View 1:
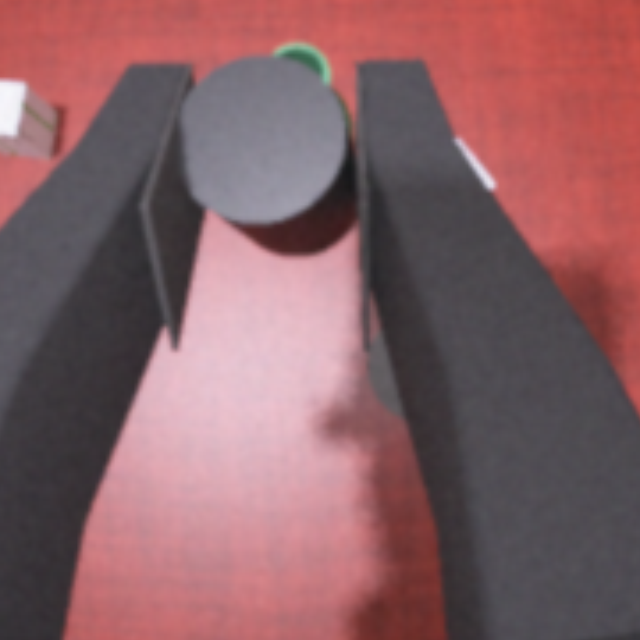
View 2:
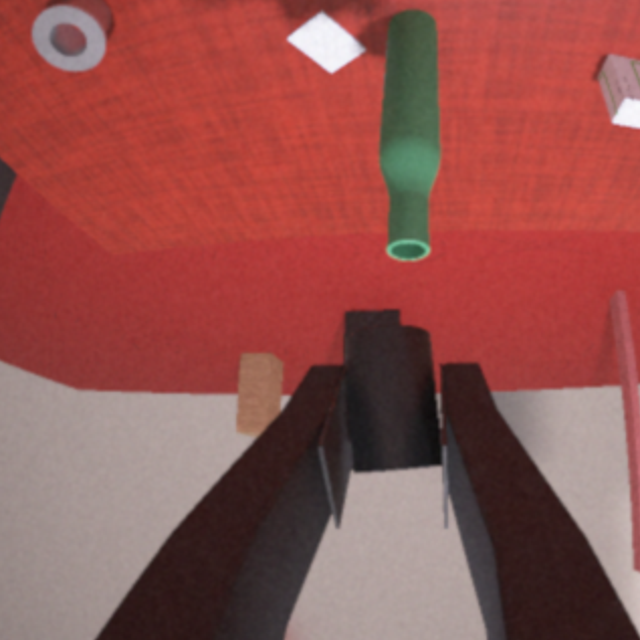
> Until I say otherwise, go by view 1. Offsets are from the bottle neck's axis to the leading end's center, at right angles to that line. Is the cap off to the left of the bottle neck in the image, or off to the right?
It's off to the right.
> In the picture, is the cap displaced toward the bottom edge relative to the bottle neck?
Yes
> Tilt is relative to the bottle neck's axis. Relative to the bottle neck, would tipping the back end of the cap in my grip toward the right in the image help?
Yes
